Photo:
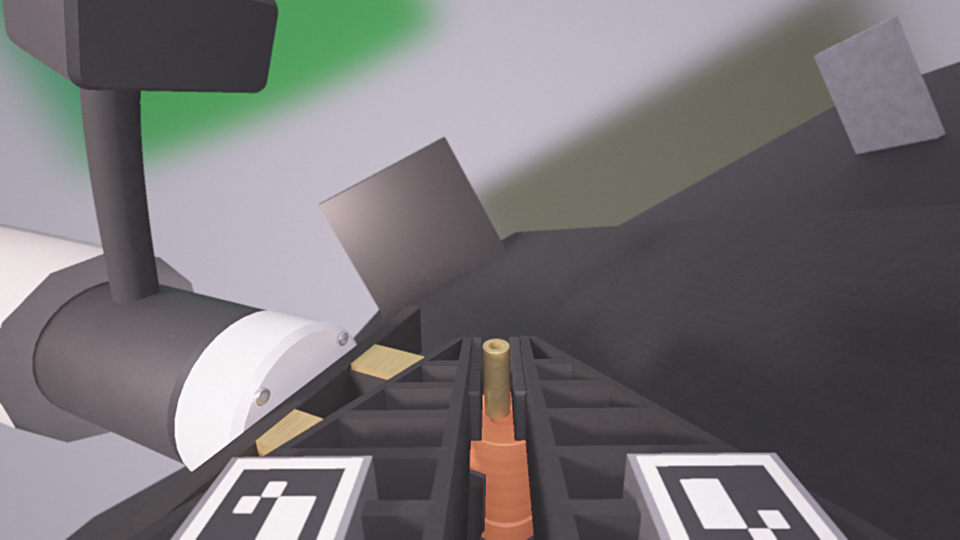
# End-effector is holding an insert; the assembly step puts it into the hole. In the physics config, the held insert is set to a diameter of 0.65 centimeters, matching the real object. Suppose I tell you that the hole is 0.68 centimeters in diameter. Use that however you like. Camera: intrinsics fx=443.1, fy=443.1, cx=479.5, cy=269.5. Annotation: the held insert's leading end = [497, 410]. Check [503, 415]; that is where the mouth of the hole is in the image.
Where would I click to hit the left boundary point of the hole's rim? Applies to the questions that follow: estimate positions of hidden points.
[490, 415]
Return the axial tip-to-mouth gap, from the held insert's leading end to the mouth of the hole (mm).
2.6 mm
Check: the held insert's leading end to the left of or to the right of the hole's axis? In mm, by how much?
left, 1.6 mm
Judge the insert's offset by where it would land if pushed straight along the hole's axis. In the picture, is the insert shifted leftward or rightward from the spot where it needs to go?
It's shifted leftward.
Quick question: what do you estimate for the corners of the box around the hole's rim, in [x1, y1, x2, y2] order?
[490, 406, 517, 424]
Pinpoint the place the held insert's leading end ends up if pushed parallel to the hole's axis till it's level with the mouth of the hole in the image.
[497, 419]
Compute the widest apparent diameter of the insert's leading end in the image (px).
26 px
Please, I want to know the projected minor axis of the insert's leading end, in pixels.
17 px
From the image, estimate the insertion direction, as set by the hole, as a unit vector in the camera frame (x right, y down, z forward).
[0.03, 0.94, 0.35]
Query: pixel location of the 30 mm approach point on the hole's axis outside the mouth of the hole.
[502, 308]
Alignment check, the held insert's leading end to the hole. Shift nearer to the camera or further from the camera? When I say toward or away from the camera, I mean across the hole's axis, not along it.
further
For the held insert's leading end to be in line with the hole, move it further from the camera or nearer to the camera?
further
